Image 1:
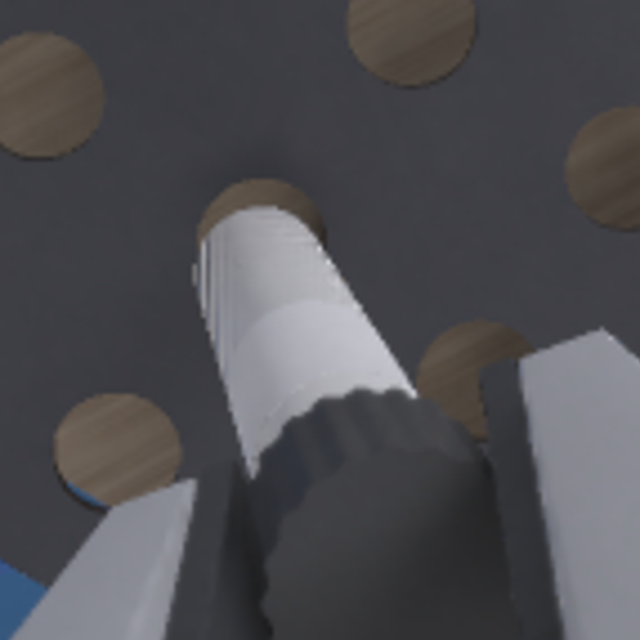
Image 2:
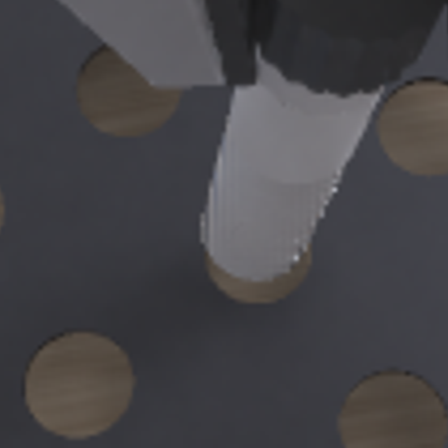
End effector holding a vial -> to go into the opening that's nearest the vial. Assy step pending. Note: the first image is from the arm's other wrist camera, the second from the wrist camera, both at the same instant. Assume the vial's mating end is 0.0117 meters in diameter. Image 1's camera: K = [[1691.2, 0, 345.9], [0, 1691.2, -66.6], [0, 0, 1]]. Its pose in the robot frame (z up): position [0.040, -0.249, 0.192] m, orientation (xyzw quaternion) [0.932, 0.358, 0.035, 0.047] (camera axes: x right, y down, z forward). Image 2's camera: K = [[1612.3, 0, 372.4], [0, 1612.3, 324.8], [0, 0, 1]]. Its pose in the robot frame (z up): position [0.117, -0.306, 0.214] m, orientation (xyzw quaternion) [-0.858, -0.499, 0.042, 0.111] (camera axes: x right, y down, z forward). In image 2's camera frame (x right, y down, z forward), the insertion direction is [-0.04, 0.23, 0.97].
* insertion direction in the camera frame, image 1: [-0.03, -0.11, 0.99]
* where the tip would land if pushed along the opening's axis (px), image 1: (260,243)
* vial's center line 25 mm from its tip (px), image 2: (283,153)
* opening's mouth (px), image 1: (262,242)
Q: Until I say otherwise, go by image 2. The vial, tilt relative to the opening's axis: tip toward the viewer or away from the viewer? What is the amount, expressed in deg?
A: 0.0 degrees
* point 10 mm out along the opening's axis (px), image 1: (260,274)
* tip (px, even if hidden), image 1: (258,269)
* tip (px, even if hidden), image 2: (253,232)
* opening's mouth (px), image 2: (258,251)
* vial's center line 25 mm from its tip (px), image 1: (295,349)
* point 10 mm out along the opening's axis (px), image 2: (255,226)
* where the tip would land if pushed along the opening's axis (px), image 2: (256,252)
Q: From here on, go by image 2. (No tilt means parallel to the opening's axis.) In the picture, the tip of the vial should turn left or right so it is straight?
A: right
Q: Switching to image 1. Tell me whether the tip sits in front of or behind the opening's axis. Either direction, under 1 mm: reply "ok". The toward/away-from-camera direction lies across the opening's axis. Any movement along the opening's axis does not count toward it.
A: ok
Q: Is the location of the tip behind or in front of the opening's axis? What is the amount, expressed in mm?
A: behind, 0.2 mm
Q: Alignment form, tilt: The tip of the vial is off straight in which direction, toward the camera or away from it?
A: The tip is off straight by 4.1° away from the camera.
